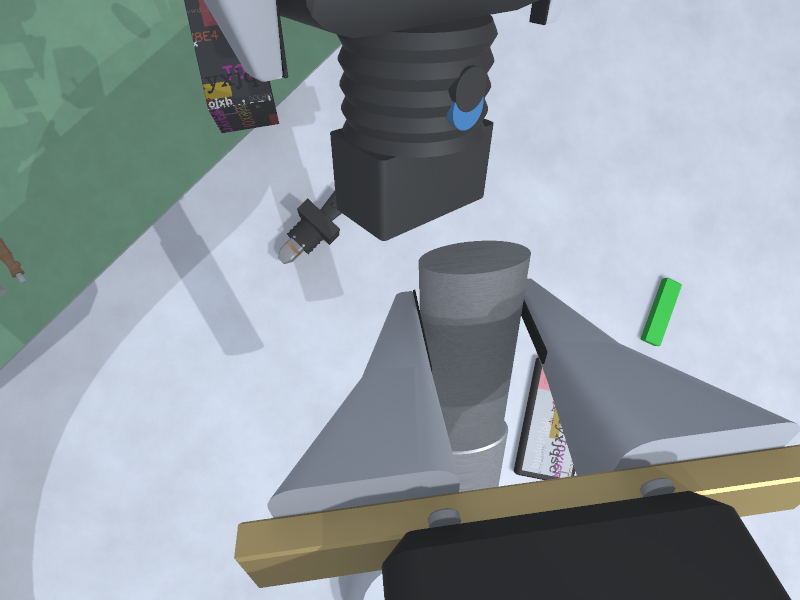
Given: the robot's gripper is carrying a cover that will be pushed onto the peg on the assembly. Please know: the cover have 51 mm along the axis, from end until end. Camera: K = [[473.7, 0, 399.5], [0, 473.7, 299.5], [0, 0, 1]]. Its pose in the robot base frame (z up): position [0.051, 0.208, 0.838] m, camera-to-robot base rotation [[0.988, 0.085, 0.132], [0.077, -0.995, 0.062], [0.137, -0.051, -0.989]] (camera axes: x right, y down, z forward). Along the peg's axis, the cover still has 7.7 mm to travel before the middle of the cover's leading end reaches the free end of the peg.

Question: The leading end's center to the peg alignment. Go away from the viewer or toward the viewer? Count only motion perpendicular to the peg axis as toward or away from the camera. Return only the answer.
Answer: toward
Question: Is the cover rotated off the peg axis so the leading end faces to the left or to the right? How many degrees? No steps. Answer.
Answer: 3.2° left
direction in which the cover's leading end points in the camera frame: [-0.01, 0.76, 0.65]
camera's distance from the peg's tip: 10.9 cm
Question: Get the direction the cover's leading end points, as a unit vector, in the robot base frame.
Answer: [0.14, -0.71, -0.69]
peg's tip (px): (474,256)
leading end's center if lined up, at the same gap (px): (476,227)
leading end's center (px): (411,203)
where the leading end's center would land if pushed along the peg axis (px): (412,231)
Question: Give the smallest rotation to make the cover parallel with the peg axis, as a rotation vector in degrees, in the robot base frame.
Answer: [0, -2, 2]
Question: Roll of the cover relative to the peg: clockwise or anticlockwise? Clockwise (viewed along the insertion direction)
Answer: anticlockwise
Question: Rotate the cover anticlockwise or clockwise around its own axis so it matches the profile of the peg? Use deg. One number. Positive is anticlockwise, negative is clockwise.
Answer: -32.7
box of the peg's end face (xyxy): [418, 240, 530, 274]
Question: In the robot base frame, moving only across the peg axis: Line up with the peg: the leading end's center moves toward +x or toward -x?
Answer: +x
